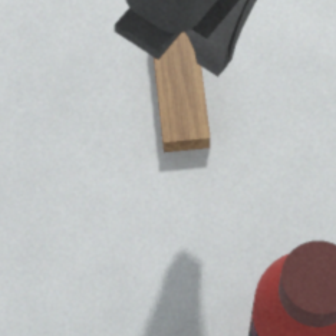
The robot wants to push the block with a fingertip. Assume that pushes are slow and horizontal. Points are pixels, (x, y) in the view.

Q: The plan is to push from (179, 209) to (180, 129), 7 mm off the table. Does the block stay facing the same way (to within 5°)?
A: Yes.
